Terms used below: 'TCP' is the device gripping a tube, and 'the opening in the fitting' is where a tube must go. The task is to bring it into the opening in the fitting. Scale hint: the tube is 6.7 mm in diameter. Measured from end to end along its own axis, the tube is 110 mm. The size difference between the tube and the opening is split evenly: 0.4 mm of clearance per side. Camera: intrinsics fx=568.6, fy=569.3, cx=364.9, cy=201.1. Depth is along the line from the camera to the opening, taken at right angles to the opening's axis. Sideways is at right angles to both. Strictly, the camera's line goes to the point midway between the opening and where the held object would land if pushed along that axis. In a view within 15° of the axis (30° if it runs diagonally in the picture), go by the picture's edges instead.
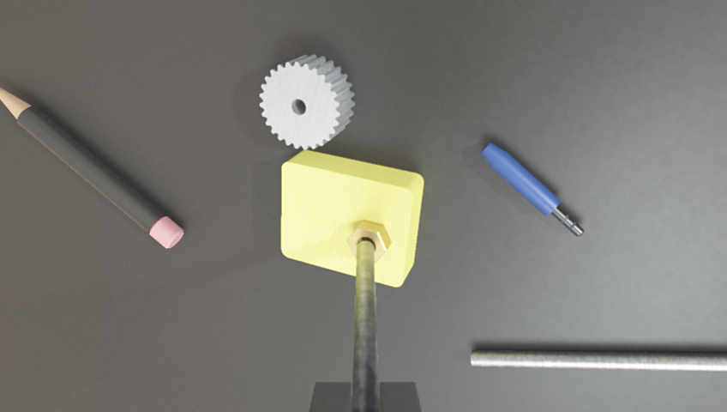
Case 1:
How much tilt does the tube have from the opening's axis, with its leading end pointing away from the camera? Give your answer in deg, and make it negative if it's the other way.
12
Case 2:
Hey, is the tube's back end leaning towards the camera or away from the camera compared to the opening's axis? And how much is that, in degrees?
12 degrees towards
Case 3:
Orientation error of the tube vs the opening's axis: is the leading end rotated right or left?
left
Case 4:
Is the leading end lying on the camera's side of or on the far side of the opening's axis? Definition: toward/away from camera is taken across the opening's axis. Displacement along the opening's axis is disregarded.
camera's side
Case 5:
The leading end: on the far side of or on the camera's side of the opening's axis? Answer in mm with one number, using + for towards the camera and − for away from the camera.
1
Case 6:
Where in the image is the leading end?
[365, 248]
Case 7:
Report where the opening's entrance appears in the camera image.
[366, 245]
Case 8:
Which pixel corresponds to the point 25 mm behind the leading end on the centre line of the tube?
[365, 285]
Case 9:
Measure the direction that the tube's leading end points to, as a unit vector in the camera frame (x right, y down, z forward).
[0.00, -0.41, 0.91]
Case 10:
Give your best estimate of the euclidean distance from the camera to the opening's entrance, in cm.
21.8 cm
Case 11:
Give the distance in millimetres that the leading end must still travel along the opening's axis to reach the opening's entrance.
3 mm
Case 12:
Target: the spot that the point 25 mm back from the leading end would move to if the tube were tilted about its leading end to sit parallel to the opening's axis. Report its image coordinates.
[339, 283]
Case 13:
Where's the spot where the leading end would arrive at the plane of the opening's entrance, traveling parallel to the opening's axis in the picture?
[368, 244]
